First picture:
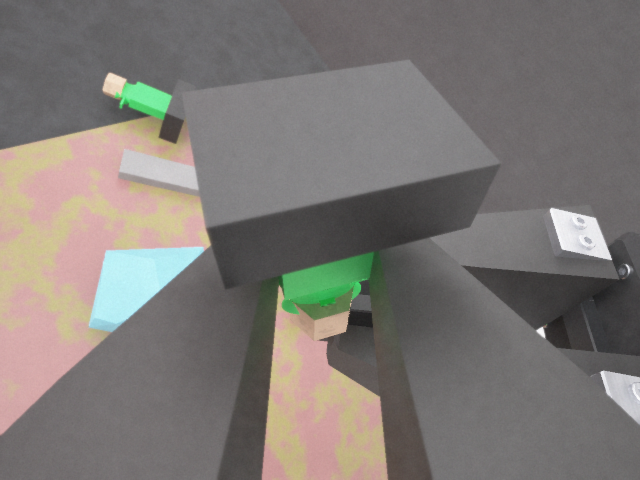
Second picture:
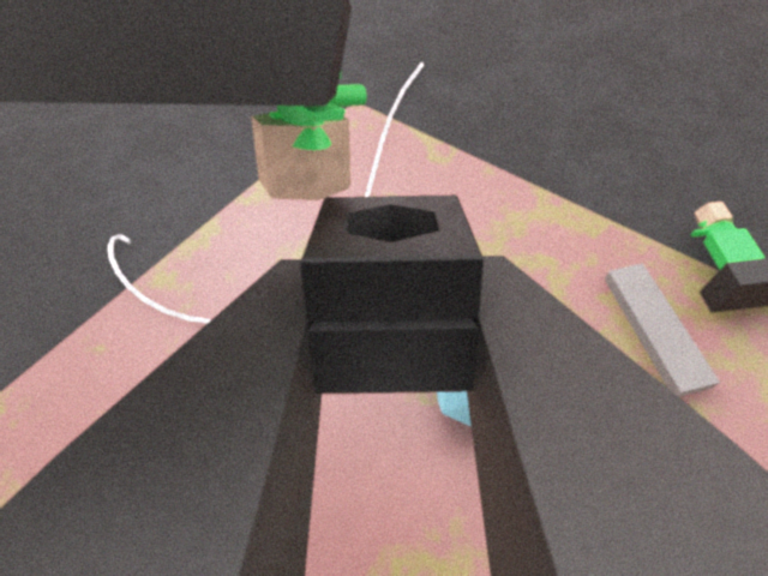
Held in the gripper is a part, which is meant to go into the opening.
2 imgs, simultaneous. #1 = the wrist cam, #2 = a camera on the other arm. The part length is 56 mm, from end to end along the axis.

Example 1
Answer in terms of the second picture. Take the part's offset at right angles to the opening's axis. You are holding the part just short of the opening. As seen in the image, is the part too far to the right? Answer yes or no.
No
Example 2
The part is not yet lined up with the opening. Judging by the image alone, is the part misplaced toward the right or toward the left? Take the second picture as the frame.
Toward the left
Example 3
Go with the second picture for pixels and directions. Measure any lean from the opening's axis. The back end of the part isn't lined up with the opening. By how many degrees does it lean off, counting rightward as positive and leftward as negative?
+2°
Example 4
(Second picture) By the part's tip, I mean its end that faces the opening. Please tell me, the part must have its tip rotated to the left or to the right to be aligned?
To the right.
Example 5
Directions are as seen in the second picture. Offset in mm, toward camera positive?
-12.2 mm
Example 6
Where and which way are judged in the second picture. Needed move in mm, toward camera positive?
12.2 mm
